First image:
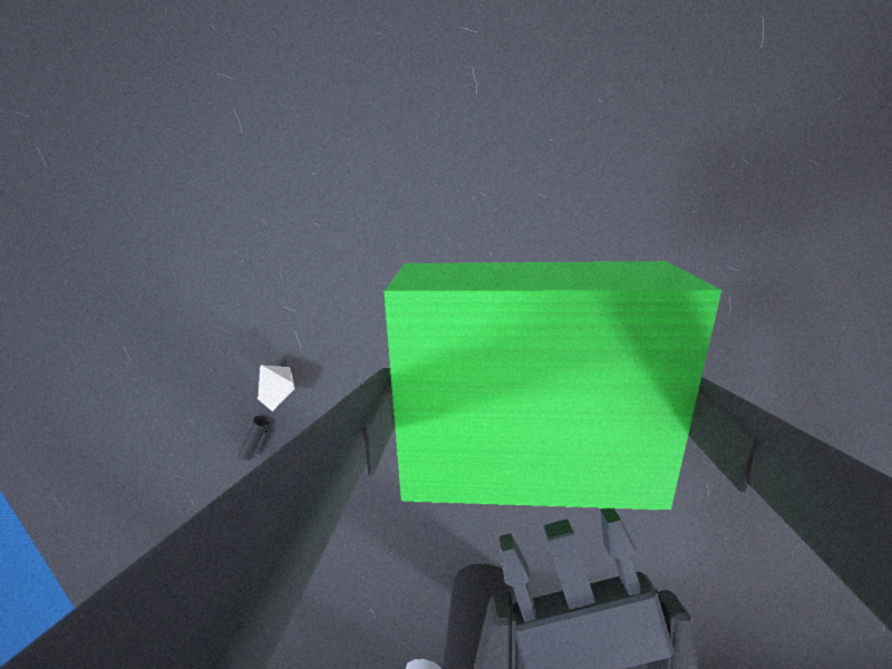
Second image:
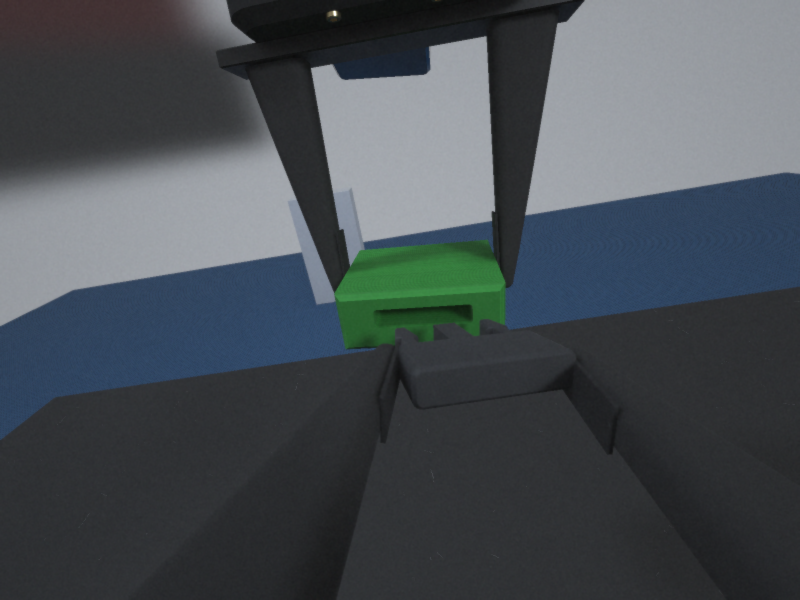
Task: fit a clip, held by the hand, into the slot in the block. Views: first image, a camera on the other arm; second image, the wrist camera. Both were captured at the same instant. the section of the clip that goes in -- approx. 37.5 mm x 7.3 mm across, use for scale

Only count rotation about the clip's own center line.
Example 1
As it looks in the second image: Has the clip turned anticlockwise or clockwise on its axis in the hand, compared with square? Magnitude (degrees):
3 degrees anticlockwise
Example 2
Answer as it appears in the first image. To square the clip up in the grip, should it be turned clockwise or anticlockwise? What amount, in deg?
3 degrees anticlockwise
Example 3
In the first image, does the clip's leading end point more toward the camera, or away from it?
Toward
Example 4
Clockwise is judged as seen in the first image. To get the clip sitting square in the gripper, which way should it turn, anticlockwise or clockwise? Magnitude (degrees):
3 degrees anticlockwise
